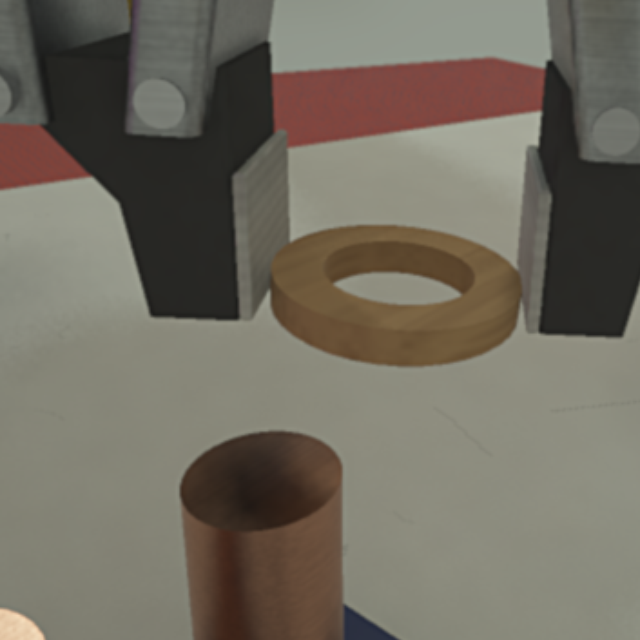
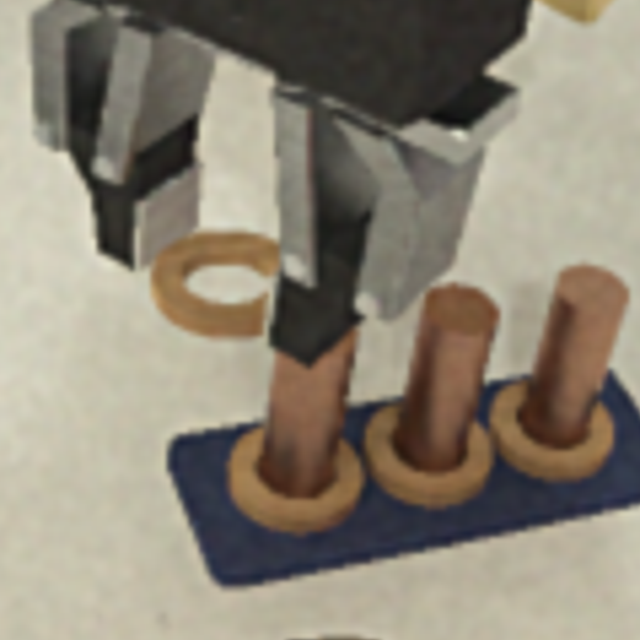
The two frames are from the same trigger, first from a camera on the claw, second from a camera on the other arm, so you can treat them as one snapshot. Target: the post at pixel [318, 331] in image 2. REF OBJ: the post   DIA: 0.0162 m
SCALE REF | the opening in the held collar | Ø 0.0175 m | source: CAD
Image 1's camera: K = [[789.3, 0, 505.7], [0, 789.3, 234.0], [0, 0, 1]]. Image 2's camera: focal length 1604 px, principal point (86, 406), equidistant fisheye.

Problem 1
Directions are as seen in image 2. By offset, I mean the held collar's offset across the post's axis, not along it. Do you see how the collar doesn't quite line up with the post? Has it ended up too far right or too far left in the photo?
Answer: It's ended up too far left.
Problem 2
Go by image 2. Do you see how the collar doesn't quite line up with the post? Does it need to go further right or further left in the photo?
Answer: It needs to go further right.
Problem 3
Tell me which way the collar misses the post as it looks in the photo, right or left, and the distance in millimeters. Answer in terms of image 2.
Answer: Left, 18 millimeters
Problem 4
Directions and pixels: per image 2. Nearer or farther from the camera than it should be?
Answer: nearer
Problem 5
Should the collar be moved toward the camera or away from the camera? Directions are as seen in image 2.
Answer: away from the camera
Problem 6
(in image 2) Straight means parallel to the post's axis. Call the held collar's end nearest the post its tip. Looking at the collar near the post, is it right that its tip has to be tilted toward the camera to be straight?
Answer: No
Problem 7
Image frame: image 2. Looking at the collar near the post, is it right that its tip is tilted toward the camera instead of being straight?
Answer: Yes
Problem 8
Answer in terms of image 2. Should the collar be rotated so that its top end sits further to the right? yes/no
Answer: yes
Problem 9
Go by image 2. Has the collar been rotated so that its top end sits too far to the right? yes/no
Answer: no
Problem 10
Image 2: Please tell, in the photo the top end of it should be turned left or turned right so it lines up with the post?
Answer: right
